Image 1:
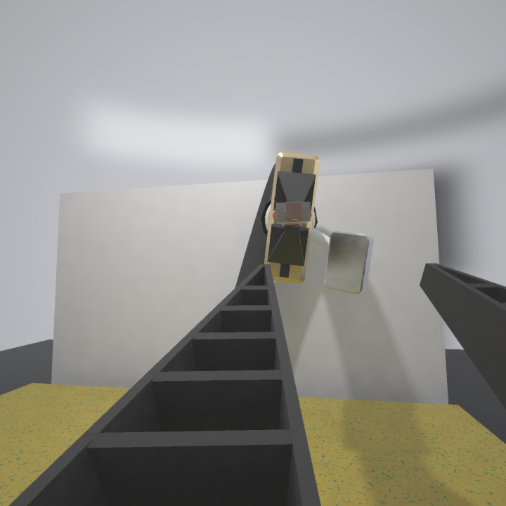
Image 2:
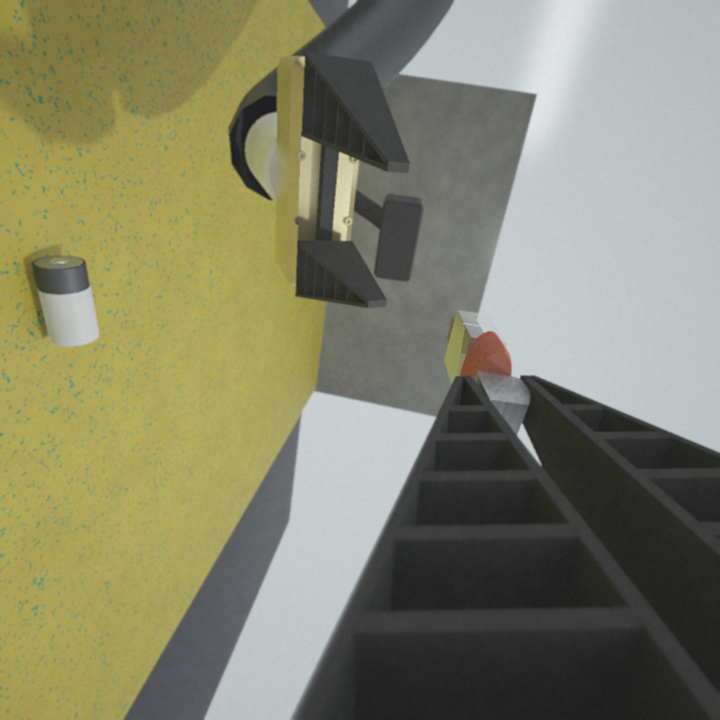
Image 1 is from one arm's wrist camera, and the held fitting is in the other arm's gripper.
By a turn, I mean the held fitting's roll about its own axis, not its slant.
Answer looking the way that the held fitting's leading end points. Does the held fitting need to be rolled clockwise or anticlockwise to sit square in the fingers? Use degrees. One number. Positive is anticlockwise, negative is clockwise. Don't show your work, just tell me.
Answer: 8
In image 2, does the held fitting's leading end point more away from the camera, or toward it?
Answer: Away
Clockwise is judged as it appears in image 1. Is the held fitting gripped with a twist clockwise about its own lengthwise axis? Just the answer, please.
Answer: No
